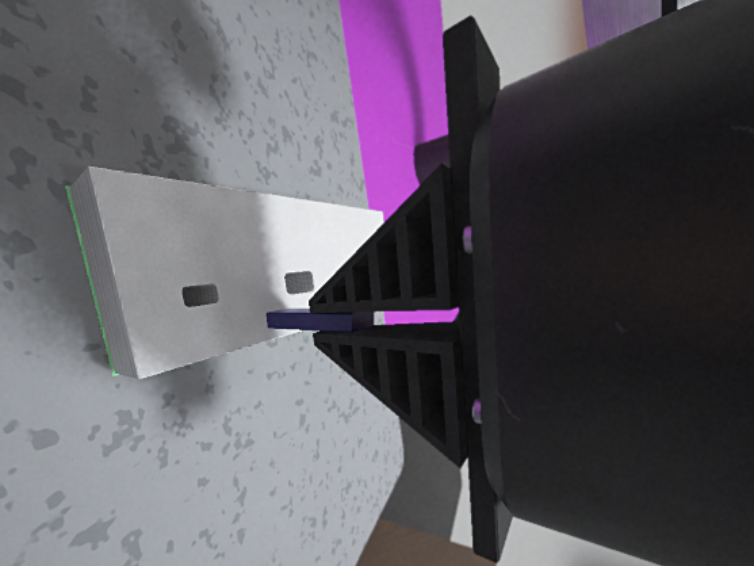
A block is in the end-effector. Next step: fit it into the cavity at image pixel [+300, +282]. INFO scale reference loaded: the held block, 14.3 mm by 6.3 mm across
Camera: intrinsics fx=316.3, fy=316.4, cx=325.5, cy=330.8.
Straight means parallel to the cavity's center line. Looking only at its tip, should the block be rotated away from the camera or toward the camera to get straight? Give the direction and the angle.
Away from the camera, 2°
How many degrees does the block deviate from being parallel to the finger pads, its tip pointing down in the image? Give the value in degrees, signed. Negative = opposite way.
-3
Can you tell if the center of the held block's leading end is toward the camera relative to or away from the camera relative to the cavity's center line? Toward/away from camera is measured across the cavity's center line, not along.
Toward
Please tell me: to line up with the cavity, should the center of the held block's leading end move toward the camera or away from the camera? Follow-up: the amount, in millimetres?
15.4 mm away
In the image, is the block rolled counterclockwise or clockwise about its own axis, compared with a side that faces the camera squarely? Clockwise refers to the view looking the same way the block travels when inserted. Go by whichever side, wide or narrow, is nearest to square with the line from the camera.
Counterclockwise
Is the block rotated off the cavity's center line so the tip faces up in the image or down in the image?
Up
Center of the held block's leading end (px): x=280, y=317
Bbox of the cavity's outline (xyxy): [284, 270, 315, 295]
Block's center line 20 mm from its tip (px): x=319, y=318
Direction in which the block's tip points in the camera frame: [-0.79, -0.04, 0.61]
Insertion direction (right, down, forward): [-0.77, 0.00, 0.64]
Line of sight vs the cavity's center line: 46 degrees
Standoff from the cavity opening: 1.6 mm
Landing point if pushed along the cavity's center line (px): x=277, y=317
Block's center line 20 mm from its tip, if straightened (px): x=318, y=316
